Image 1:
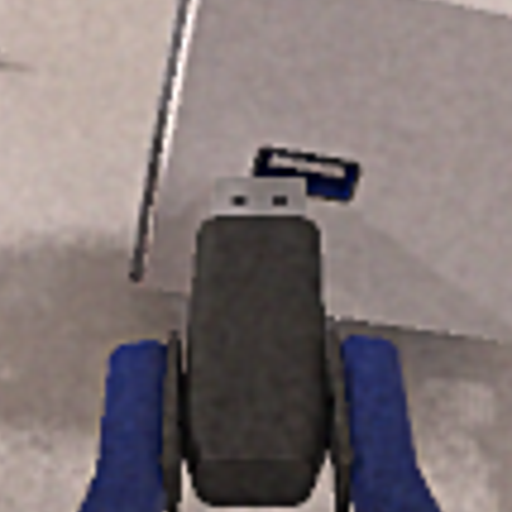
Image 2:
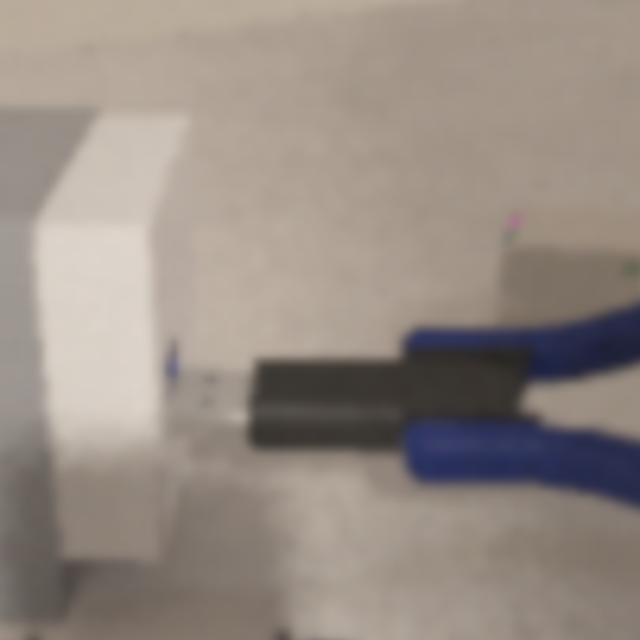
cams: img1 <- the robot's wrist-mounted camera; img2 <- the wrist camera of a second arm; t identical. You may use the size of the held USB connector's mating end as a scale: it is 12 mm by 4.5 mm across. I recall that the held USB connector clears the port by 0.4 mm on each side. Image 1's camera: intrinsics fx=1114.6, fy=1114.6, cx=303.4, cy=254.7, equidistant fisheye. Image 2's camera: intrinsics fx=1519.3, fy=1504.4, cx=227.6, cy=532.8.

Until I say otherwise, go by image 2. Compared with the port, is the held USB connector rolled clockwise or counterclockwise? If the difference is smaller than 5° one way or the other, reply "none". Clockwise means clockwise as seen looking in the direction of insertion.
Counterclockwise
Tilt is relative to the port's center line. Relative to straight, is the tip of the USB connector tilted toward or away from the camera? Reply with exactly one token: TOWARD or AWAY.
AWAY
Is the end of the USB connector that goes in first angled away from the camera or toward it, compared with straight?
away
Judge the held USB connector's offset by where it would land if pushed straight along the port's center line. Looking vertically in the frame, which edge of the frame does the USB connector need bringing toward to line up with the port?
The top edge
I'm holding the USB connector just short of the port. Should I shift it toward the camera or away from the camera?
I should shift it away from the camera.
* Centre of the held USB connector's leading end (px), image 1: [260, 191]
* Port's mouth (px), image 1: [305, 175]
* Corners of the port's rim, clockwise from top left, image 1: [262, 150], [357, 166], [347, 199], [254, 183]
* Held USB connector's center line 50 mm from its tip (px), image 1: [253, 472]
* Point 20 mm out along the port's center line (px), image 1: [313, 267]
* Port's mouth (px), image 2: [171, 367]
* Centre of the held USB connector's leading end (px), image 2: [172, 401]
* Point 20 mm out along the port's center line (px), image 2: [303, 368]
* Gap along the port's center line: 0.5 mm
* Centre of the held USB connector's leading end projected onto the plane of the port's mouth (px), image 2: [168, 401]
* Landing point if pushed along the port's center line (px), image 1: [260, 189]
